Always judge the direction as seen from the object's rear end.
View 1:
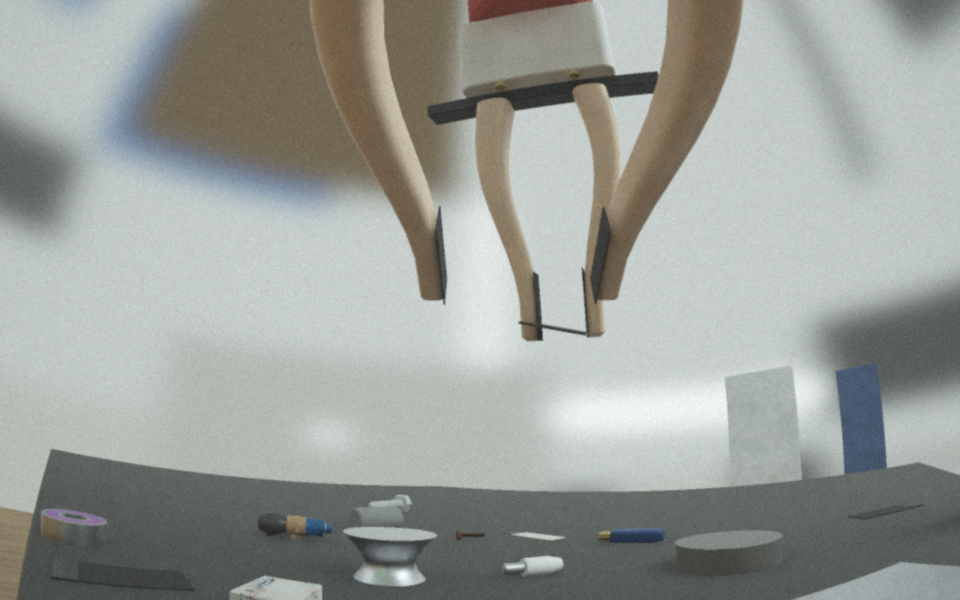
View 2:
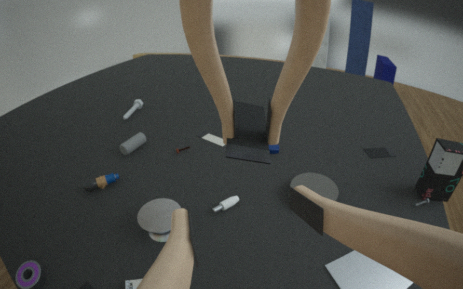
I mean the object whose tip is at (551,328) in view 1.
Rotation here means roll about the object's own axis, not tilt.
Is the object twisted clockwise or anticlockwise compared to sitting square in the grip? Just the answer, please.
anticlockwise
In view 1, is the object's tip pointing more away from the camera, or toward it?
toward
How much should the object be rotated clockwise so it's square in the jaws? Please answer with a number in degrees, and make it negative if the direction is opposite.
14
